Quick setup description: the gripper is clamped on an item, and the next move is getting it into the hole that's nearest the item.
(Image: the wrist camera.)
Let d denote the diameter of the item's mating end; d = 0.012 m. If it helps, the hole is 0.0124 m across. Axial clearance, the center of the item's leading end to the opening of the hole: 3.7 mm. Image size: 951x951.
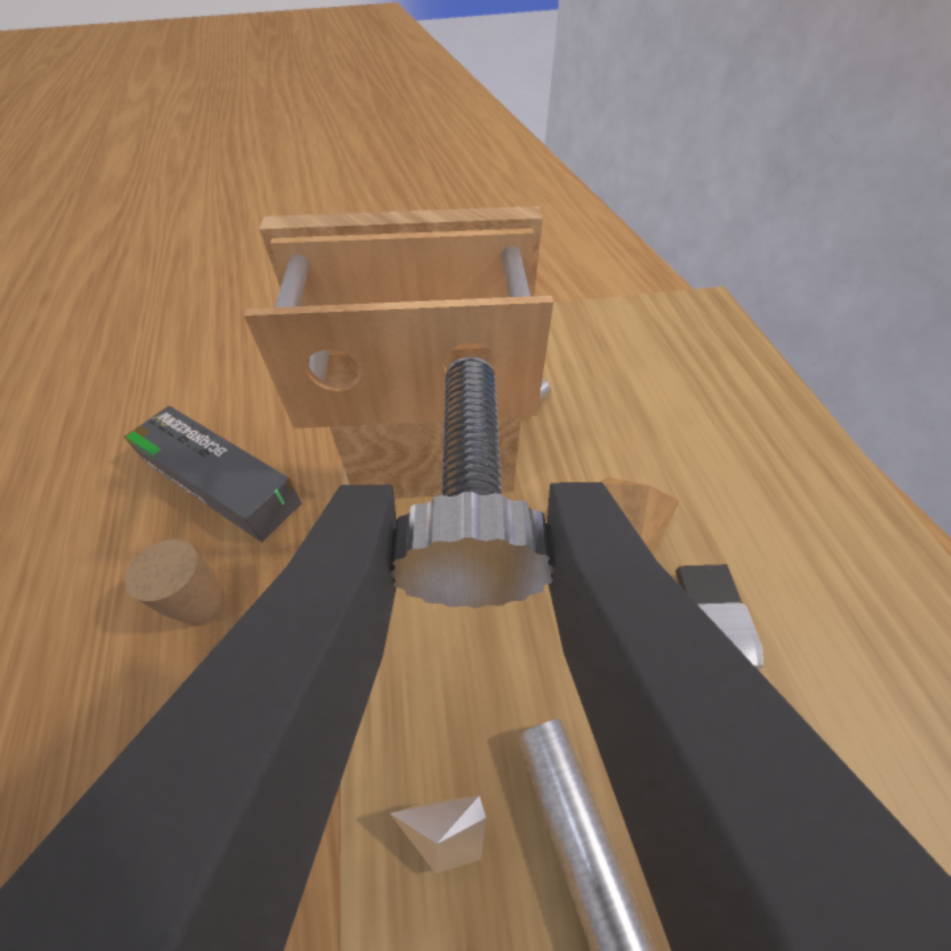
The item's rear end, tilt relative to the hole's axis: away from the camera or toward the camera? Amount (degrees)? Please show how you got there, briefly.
Tip at [470, 374]
50 mm back along its center line: [472, 571]
If it were straight, that would be at [488, 567]
The difference has a component of 2.6 px away from the camera
At about 2.59 px/mm, that's 2.6 / 2.59 = 1.0 mm
Its rear end leans asin(1.0 / 50) = 1° that way, so its tip points toward the camera
Answer: Away, 1°
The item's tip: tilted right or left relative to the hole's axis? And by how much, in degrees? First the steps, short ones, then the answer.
Tip at [470, 374]
50 mm back along its center line: [472, 571]
If it were straight, that would be at [488, 567]
The difference has a component of 16.1 px left
At about 5.74 px/mm, that's 16.1 / 5.74 = 2.8 mm
Its rear end leans asin(2.8 / 50) = 3° that way, so its tip points right
Answer: Right, 3°
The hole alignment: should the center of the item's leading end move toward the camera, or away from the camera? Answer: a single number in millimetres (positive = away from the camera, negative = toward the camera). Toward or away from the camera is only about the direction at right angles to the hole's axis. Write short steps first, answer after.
Tip at [470, 374], hole at [469, 364]
Gap along the axis ≈ 3.7 mm
Pushed straight in, it lands at [469, 364]
Its miss has a component of 0.1 px toward the camera
Scale that way ≈ 3.31 px/mm
Offset = 0.1 / 3.31 = 0.0 mm
Answer: 0.0
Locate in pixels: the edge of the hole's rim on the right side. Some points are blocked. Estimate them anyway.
[495, 362]
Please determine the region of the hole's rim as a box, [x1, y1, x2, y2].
[443, 343, 495, 384]
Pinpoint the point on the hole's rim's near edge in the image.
[467, 343]
